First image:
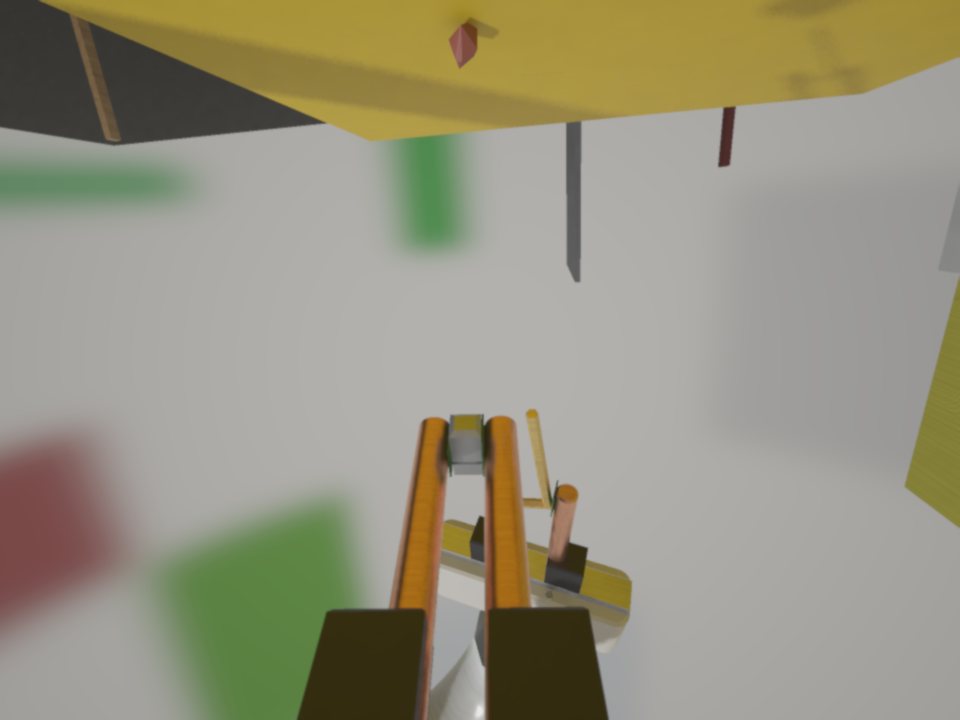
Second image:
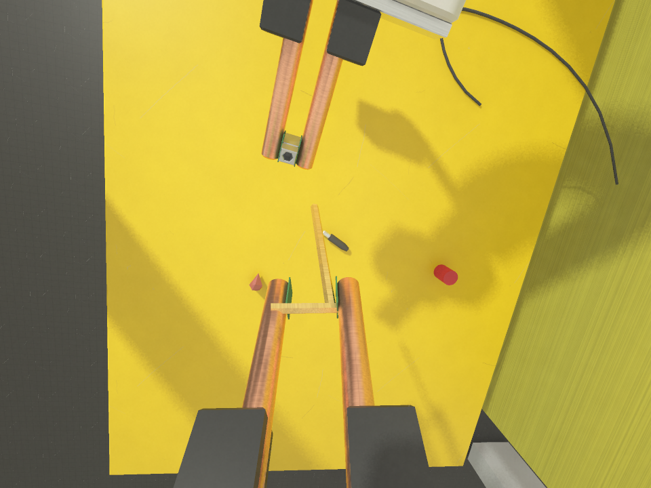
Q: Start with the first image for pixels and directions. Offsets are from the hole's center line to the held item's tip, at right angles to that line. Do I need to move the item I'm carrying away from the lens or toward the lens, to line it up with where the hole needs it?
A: I need to move it toward the lens.
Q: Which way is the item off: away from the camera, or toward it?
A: away
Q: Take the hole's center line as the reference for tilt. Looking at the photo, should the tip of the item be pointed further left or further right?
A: It should be pointed further right.
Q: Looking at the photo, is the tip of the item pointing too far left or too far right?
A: It's pointing too far left.
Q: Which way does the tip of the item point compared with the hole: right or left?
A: Left
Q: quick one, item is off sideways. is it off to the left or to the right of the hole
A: to the right
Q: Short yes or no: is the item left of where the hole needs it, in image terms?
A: No
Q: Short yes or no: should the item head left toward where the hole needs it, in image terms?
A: Yes
